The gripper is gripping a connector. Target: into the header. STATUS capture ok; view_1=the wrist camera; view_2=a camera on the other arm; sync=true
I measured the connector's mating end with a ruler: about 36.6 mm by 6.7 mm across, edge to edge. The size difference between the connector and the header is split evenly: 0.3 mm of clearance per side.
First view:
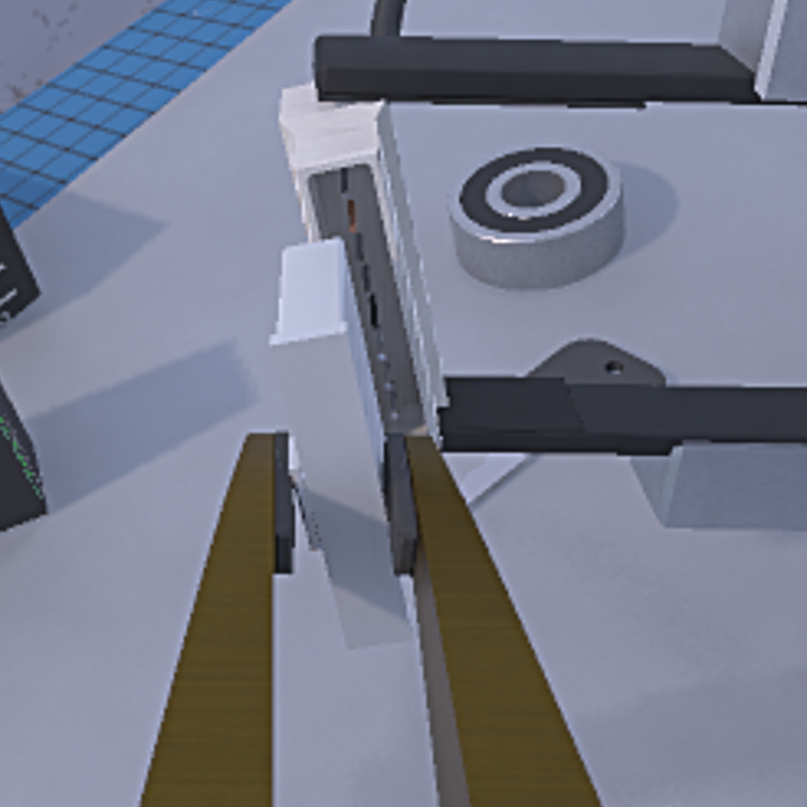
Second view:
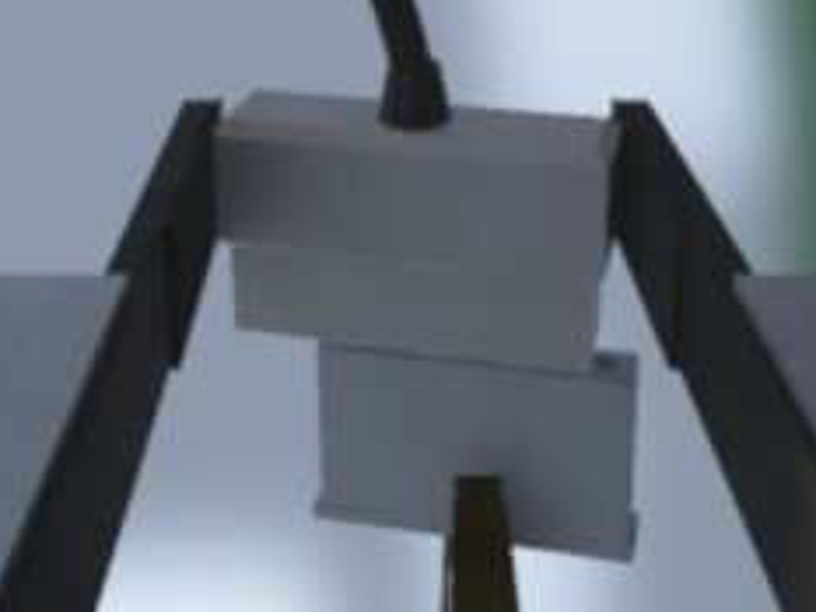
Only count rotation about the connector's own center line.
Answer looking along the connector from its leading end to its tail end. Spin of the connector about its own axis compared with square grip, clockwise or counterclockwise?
clockwise
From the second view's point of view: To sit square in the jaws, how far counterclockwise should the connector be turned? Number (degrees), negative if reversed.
+14
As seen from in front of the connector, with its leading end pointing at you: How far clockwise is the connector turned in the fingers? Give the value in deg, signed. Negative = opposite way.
+14
